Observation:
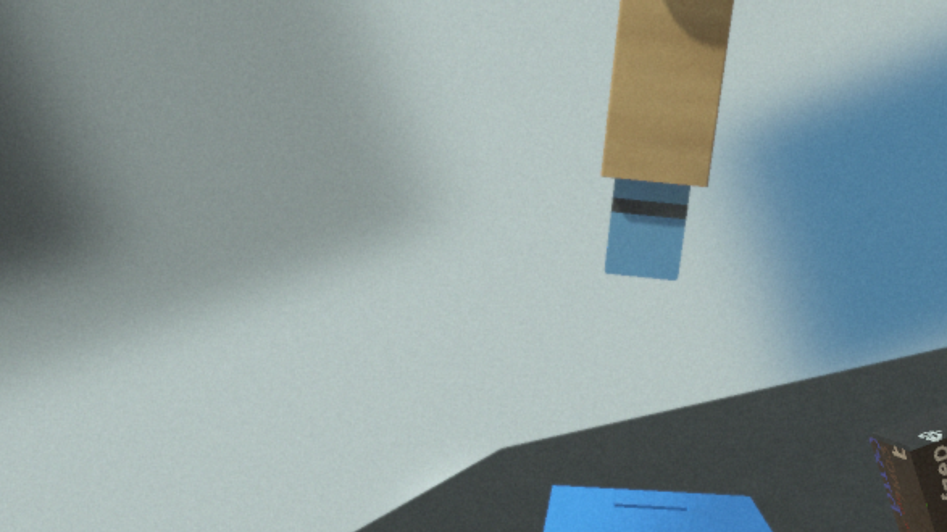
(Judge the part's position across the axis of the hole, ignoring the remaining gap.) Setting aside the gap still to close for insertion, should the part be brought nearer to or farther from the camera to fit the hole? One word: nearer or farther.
farther

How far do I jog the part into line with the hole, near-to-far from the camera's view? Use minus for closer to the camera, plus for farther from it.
+1.0 mm

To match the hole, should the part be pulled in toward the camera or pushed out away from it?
Pushed out

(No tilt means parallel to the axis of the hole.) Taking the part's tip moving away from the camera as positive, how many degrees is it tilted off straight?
4°

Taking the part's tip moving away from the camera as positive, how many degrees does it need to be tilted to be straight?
-4°

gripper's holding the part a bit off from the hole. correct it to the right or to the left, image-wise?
to the right

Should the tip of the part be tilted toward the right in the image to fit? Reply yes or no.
yes

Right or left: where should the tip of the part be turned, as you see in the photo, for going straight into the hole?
right

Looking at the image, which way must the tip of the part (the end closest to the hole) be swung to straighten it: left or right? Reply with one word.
right
